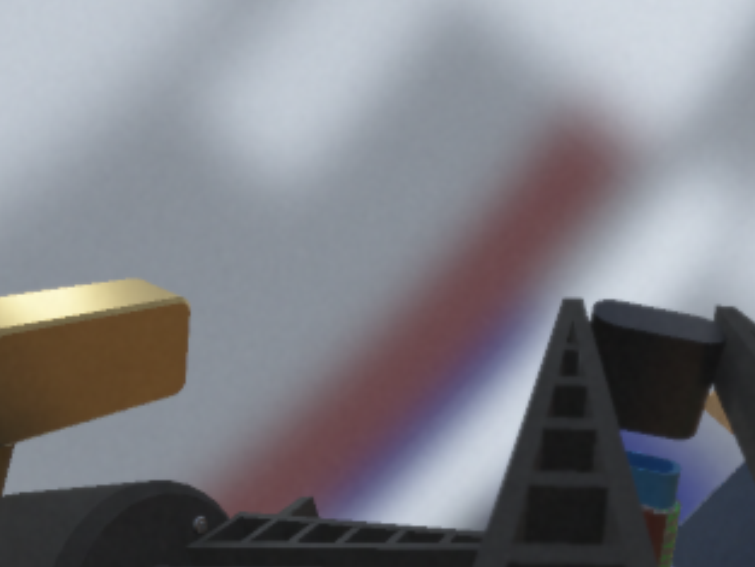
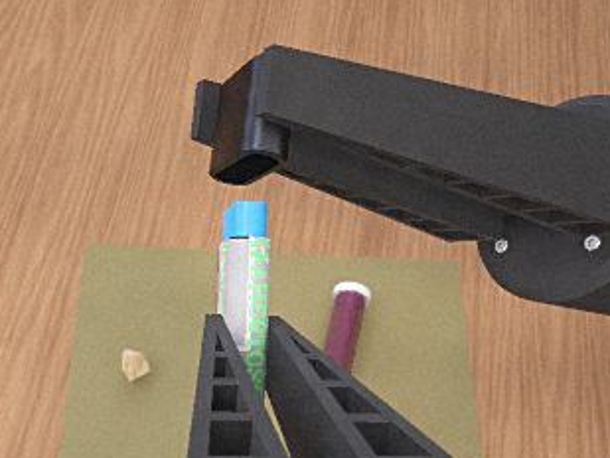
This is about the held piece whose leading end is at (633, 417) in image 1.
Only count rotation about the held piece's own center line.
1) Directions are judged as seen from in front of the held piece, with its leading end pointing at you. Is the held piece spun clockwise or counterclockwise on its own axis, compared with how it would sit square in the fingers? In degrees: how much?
Counterclockwise, 5 degrees
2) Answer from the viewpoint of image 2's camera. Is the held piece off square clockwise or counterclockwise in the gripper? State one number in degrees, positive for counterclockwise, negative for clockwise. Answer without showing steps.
5
